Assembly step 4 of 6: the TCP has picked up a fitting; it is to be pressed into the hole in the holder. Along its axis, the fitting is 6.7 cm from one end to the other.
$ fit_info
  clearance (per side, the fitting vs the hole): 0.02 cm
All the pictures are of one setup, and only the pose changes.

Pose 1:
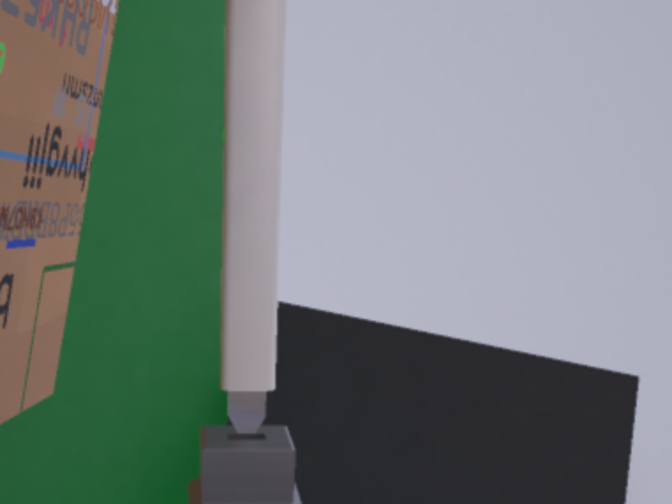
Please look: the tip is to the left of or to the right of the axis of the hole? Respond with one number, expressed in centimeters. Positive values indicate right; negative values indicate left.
0.00
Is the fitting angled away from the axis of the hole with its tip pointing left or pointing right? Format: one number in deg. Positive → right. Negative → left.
0
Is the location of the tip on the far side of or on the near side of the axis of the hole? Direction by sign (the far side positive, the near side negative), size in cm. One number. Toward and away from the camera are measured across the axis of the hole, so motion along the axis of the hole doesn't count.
0.00
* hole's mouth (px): [246, 436]
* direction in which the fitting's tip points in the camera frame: [0.00, 0.96, 0.28]
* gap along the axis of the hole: 0.05 cm

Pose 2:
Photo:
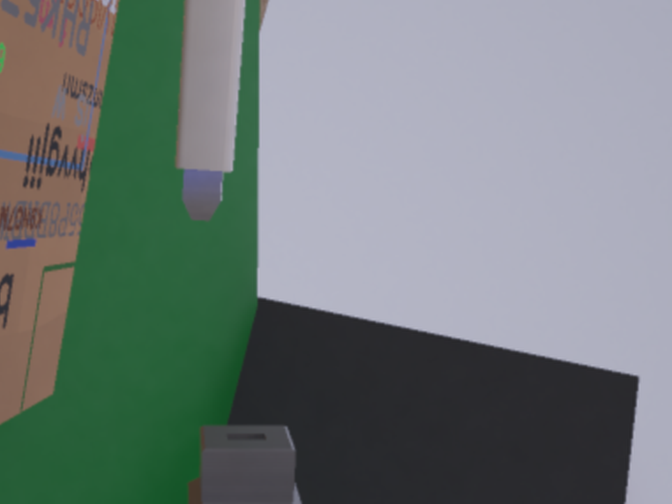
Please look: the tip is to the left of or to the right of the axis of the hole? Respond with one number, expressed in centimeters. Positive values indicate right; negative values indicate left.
-0.61
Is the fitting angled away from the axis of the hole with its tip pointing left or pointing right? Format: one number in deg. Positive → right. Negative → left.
-3
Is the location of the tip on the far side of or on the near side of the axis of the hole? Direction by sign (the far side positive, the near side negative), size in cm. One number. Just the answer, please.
0.16
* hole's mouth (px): [246, 436]
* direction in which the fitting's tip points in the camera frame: [-0.06, 0.95, 0.30]
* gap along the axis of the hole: 2.72 cm
